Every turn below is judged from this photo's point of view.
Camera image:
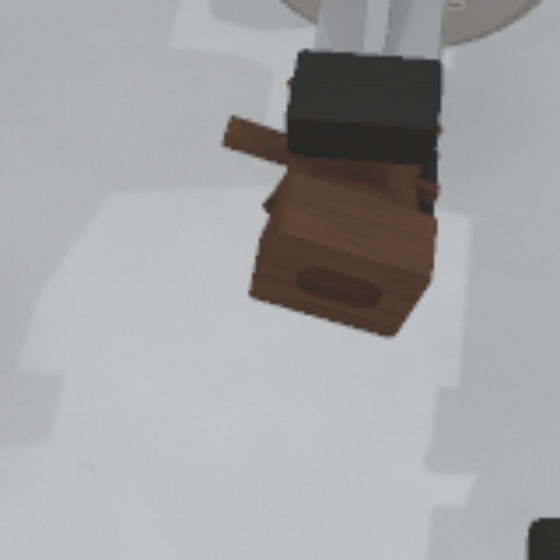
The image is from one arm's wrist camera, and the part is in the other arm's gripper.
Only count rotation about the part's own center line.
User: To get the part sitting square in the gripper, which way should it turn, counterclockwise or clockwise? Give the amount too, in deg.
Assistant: 19.5° counterclockwise
